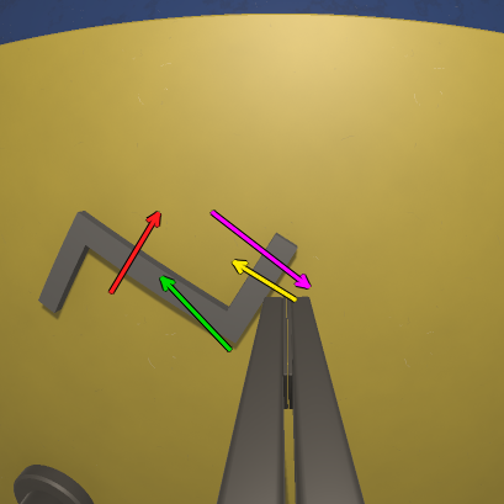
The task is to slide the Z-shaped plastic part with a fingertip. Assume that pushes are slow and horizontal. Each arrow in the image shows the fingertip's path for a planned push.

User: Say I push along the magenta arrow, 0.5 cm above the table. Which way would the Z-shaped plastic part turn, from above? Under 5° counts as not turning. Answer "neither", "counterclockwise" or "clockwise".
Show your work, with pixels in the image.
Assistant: The push goes from (212, 212) to (307, 286).
In the image, it goes mostly right.
The center of mass is at (155, 276).
The push's line passes above the center of mass.
Pushing right, above the center of mass, turns it clockwise.
Answer: clockwise
